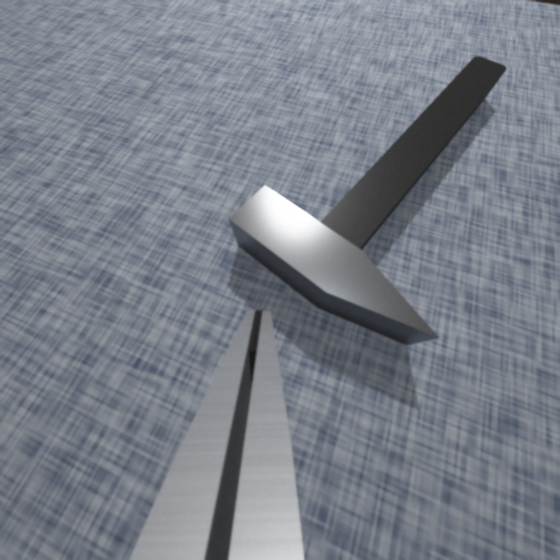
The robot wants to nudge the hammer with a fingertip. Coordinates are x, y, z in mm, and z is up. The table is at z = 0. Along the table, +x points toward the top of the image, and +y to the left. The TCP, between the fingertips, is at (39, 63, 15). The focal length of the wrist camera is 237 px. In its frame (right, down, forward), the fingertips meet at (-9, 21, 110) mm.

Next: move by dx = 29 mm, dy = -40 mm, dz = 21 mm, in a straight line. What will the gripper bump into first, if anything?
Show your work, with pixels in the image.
Path of the gripper's tip: (260, 325) to (351, 248)
Height above the table: 15 mm to 35 mm
After 28 mm, a finger hits the hammer at (314, 283).
Answer: The hammer

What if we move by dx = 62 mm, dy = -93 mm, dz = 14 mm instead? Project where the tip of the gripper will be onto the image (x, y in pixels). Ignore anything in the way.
(444, 196)
